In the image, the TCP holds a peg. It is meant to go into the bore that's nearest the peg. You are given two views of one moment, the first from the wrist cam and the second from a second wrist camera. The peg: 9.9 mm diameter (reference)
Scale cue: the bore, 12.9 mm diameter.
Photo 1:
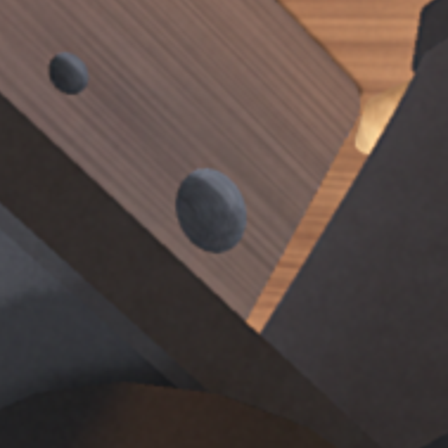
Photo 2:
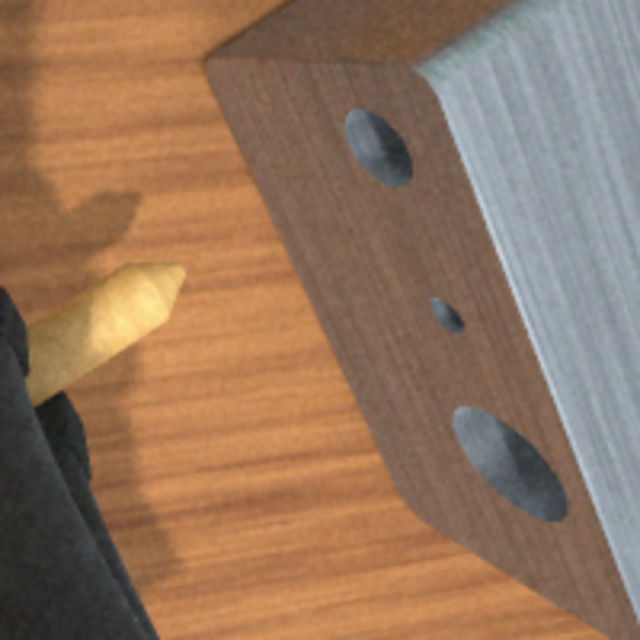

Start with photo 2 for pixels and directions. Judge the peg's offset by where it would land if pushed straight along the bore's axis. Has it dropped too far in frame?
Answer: No

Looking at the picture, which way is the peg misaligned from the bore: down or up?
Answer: Up

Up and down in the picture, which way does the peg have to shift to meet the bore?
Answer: Down

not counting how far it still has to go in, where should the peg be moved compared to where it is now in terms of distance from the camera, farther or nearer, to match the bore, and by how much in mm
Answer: nearer, 0.7 mm

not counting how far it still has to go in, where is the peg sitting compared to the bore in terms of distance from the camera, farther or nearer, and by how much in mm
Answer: farther, 0.7 mm
